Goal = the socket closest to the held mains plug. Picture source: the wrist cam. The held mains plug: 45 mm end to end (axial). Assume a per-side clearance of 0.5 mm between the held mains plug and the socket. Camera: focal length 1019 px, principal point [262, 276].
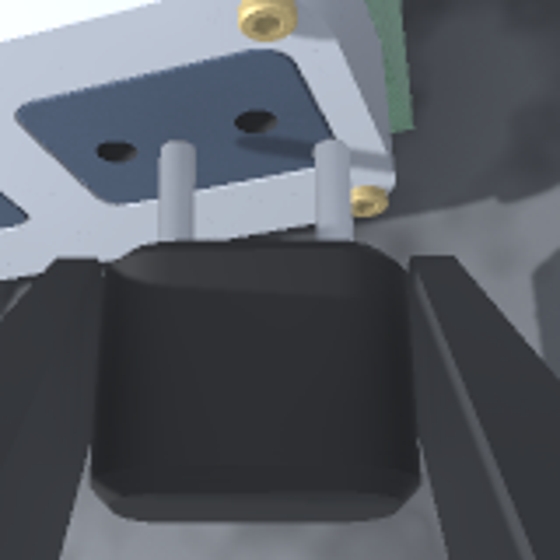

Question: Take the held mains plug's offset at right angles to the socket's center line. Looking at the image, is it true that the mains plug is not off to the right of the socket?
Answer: No

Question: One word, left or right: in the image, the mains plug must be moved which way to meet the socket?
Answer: left

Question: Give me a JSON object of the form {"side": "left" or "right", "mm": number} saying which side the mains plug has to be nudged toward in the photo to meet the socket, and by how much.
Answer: {"side": "left", "mm": 8.7}

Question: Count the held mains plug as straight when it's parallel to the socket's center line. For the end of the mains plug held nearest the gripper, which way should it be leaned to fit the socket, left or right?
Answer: right

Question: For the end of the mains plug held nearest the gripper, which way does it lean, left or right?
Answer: left

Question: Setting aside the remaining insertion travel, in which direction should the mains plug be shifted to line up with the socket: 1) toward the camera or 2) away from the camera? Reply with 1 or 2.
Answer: 2

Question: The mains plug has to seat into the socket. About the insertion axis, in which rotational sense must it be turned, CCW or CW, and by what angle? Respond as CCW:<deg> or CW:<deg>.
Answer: CCW:18
